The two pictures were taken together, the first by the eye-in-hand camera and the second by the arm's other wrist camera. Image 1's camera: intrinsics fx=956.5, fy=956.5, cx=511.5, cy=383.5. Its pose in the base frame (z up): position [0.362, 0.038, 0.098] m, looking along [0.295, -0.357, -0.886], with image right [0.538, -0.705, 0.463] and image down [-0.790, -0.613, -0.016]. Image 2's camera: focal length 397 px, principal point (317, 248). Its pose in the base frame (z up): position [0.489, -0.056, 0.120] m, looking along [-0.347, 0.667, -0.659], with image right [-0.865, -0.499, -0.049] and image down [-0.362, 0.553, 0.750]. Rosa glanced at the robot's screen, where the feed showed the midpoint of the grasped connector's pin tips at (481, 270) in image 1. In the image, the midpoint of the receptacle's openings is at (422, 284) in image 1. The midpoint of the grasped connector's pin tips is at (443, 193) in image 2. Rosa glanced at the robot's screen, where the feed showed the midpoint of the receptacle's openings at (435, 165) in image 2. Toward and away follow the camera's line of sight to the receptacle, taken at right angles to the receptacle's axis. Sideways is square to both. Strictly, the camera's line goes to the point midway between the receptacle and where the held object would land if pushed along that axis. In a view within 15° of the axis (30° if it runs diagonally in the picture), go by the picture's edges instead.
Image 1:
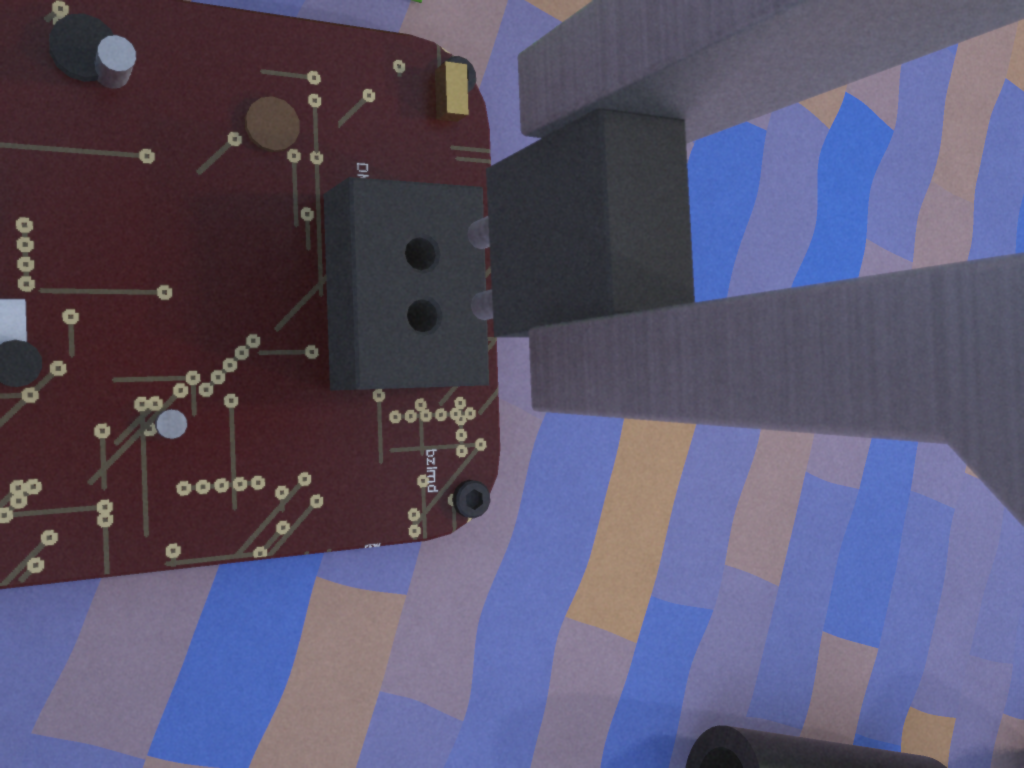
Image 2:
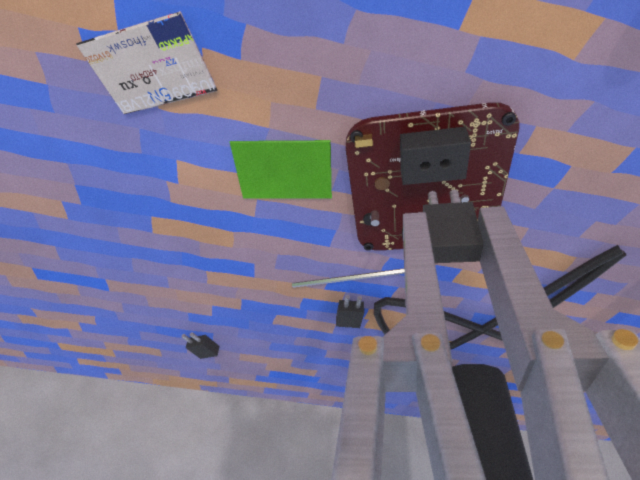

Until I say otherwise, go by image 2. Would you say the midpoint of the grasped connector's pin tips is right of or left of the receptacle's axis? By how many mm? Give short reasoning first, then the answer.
Tip at (443, 193), receptacle at (435, 165)
Gap along the axis ≈ 17.8 mm
Pushed straight in, it lands at (436, 165)
Its miss has a component of 0.8 px right
Scale that way ≈ 2.55 px/mm
Offset = 0.8 / 2.55 = 0.3 mm
Answer: 0.3 mm right
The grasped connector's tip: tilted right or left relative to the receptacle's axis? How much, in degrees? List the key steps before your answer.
Tip at (443, 193)
30 mm back along its center line: (454, 251)
If it were straight, that would be at (457, 252)
The difference has a component of 2.7 px left
At about 3.16 px/mm, that's 2.7 / 3.16 = 0.9 mm
Its back end leans asin(0.9 / 30) = 2° that way, so its tip points right
Answer: 2° right
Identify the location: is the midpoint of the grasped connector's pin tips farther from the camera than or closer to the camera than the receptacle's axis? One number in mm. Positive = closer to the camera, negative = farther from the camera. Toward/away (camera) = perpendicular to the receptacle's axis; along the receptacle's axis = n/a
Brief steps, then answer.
Image 2: tip at (443, 193), receptacle at (435, 165)
Image 1: tip at (481, 270), receptacle at (422, 284)
Let g be the gap along the axis, d the offset away from image 2's camera, and s the offset to the right in image 2
s ≈ 0.3 mm
In image 2 it looks 11.3 mm out along the axis: 0.62 g + 0.78 d = 11.3
In image 1 it looks 6.8 mm out along the axis: 0.39 g - 0.92 d - 0.04 s = 6.8
Solving: g = 18.0 mm, d = 0.2 mm
Answer: -0.2
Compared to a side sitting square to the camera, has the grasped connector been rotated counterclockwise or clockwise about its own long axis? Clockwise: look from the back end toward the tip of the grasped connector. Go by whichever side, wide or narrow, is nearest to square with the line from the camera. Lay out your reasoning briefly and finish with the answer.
Across its tip, its midline runs from (428, 194) to (457, 192)
Square to the camera, that would run from (428, 196) to (457, 190)
So it's rolled about 12° clockwise
Answer: clockwise
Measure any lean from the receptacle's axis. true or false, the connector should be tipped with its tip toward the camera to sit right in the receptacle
true
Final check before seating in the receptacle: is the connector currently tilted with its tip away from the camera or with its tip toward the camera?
It is tilted with its tip 2° away from the camera.
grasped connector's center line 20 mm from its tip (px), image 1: (578, 237)
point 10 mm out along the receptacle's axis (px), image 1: (454, 275)
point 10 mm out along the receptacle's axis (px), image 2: (438, 180)
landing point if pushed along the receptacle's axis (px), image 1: (421, 287)
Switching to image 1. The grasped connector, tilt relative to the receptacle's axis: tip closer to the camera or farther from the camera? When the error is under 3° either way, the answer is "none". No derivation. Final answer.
none
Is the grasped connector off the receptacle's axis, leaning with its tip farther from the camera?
no
